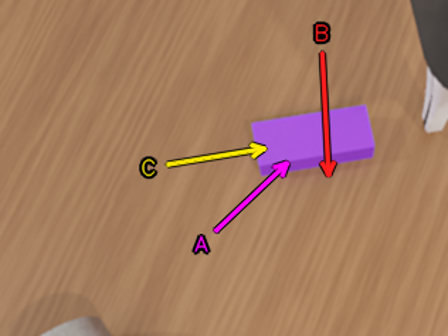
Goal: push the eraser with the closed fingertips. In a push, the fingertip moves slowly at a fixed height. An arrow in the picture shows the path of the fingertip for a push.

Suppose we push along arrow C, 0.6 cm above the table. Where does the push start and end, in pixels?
From [168, 164] to [263, 148]

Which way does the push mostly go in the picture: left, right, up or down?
right

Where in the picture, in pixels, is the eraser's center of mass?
[313, 140]

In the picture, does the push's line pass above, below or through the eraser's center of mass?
Through it

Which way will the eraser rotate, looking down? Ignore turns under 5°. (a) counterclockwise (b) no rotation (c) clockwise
b
